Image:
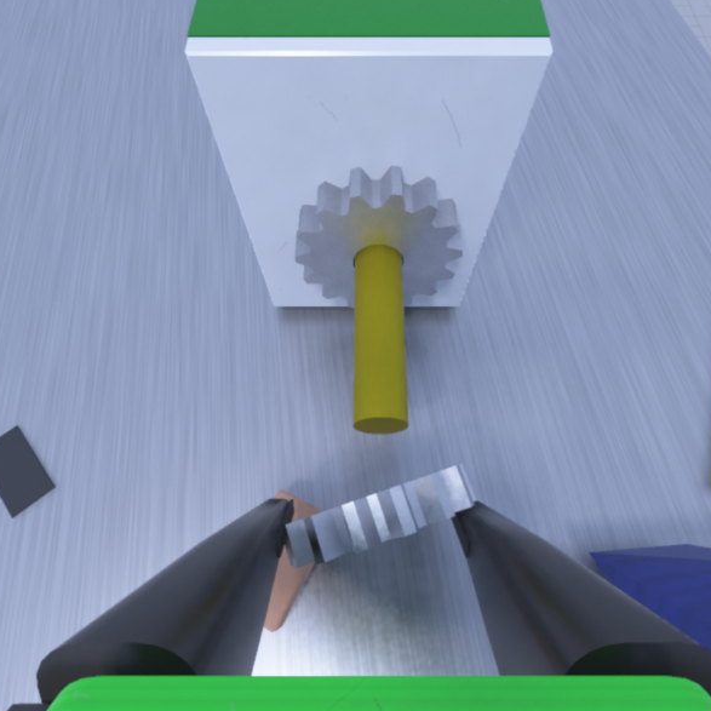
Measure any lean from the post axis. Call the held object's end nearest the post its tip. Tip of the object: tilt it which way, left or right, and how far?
18° to the right
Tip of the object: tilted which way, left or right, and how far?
18° to the left
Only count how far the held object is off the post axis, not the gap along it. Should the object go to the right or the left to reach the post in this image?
The right
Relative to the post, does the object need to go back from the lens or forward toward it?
Forward toward the lens, 10.0 mm.
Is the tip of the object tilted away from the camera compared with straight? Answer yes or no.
no
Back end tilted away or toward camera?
away
